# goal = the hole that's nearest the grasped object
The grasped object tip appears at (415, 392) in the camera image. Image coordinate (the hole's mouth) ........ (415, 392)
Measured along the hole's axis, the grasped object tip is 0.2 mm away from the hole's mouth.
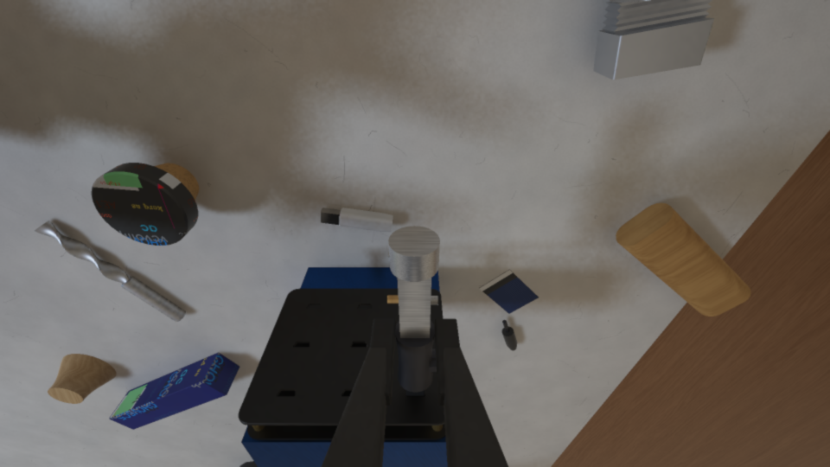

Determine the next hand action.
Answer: It's lined up and straight, so slide it straight in.
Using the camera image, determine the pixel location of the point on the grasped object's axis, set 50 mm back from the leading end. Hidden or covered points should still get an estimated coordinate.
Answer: (414, 320)
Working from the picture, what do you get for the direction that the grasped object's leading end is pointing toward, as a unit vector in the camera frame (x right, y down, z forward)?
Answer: [0.01, 0.81, 0.59]
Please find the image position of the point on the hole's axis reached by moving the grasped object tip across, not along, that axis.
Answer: (415, 392)
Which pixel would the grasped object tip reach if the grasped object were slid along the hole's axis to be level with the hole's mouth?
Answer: (415, 392)
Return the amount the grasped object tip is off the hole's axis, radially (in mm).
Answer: 0.2 mm
